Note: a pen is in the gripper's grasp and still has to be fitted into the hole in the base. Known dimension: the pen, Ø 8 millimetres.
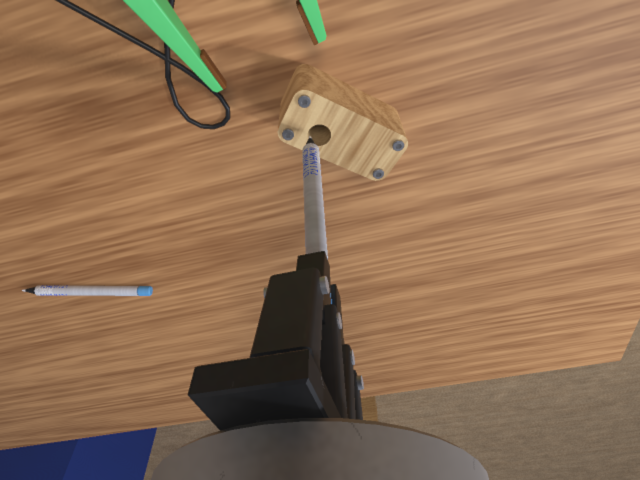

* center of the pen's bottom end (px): (309, 136)
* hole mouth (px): (319, 135)
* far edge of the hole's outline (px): (319, 145)
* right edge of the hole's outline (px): (331, 135)
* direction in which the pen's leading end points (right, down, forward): [-0.05, -0.71, 0.70]
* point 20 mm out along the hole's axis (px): (320, 156)
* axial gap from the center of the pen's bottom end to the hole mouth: 5 mm
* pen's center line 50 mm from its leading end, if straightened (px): (310, 197)
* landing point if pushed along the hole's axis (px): (309, 132)
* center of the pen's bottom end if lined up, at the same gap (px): (319, 139)

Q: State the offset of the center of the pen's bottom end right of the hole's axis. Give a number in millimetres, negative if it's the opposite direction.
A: -5

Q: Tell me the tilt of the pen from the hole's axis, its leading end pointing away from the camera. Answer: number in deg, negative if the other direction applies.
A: -2.6

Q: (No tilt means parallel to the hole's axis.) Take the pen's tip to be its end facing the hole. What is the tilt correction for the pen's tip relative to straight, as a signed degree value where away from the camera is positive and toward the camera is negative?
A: +2.6°

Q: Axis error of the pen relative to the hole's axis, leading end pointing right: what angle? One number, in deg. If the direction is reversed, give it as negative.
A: -1.4

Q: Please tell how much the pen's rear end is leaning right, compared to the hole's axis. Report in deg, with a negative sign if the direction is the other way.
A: 1.4

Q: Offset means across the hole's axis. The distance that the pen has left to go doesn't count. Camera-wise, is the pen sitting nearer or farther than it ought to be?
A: nearer

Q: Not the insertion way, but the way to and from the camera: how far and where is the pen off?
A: 2 mm too close to the camera
